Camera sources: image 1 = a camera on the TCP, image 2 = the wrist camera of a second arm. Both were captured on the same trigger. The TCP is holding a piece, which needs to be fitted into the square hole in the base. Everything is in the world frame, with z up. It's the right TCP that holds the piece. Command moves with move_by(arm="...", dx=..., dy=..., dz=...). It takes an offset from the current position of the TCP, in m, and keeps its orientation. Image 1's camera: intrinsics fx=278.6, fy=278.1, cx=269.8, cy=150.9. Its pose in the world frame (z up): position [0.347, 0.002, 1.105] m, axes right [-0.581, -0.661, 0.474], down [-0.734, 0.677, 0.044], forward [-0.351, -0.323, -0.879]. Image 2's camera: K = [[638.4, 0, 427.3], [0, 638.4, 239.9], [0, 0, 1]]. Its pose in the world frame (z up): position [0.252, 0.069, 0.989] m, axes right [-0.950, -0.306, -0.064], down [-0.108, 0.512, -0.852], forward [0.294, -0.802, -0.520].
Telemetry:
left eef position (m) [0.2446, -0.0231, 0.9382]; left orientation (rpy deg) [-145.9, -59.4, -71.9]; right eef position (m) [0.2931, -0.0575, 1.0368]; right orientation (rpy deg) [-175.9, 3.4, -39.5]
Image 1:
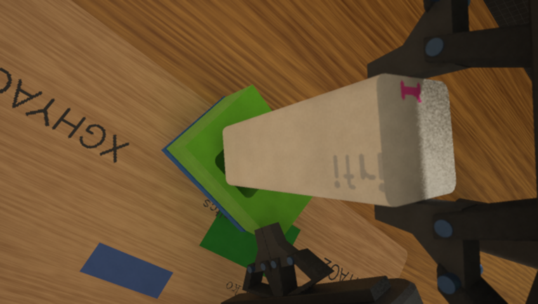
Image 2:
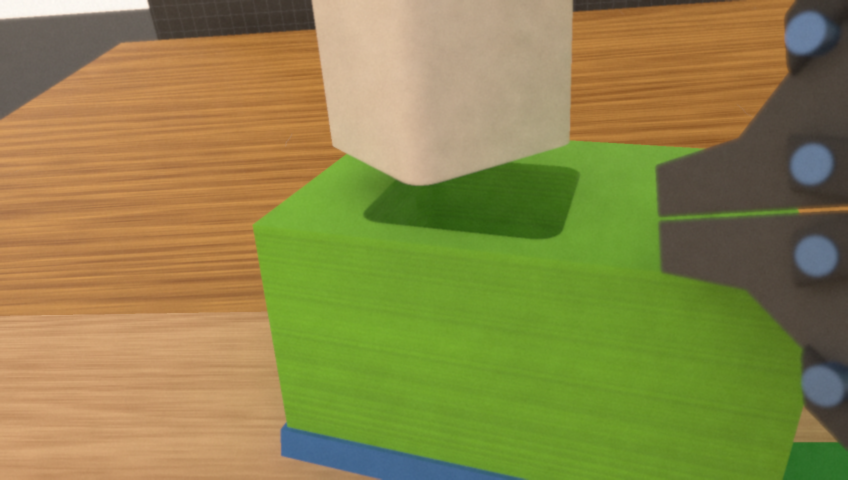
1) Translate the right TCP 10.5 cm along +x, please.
move_by(arm="right", dx=0.1050, dy=0.0000, dz=0.0000)
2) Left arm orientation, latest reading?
[-145.9, -59.4, -71.9]
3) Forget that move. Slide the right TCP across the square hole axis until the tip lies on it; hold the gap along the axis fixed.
move_by(arm="right", dx=-0.0066, dy=0.0001, dz=0.0000)
